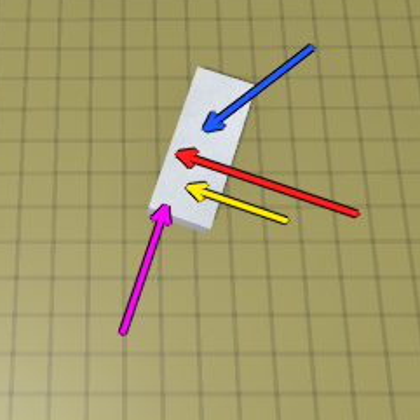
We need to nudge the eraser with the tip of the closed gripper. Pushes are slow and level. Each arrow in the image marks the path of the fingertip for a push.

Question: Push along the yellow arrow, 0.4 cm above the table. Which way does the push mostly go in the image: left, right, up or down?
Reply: left

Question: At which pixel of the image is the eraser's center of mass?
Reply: (200, 149)

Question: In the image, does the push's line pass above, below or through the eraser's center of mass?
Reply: Below it

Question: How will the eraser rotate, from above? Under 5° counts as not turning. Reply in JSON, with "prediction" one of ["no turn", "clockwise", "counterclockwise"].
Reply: {"prediction": "clockwise"}
